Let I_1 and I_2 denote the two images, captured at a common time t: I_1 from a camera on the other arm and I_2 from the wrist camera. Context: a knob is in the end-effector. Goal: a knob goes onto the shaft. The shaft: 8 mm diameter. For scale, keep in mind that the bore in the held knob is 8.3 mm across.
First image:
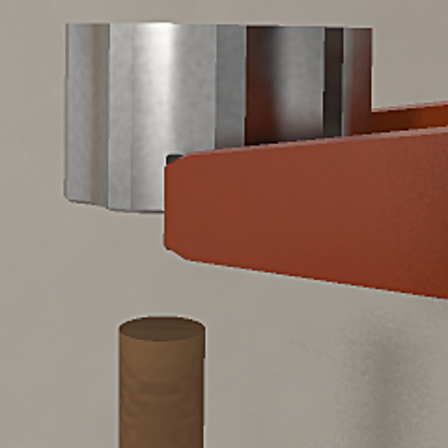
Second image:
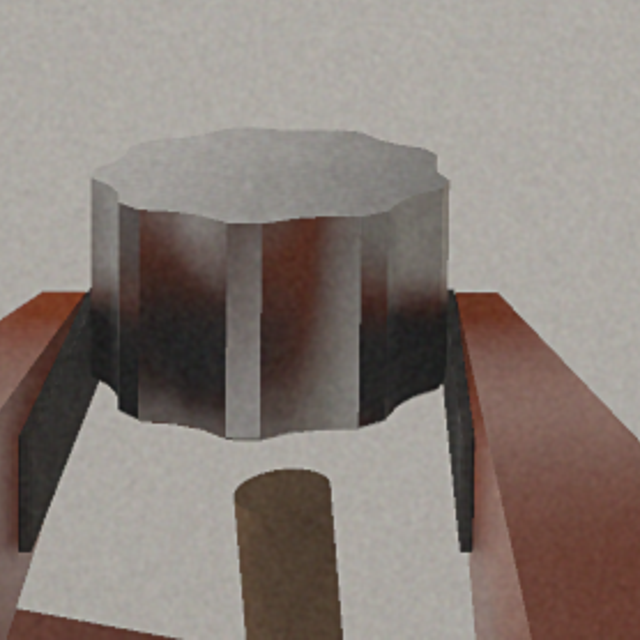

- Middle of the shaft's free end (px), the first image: x=162, y=328
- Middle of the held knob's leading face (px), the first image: x=217, y=198
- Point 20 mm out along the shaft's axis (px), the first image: x=164, y=115
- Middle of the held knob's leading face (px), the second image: x=270, y=367
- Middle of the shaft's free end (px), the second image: x=282, y=490
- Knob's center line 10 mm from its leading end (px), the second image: x=272, y=243
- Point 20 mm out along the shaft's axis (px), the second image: x=262, y=253
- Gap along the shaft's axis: 12 mm
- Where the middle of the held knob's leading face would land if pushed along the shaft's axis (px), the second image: x=283, y=518
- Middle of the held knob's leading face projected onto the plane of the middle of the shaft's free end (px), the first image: x=215, y=327
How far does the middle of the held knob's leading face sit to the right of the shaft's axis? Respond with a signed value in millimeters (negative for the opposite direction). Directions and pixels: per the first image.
5
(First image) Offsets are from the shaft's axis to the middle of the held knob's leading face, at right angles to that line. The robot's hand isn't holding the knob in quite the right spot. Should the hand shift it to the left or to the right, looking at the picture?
It should shift it to the left.
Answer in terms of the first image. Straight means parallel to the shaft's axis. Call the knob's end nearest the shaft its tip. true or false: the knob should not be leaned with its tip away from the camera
false
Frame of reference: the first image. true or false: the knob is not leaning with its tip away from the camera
true
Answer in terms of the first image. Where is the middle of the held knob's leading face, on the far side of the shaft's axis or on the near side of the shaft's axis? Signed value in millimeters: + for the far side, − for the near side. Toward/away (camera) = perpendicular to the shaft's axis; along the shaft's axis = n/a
0
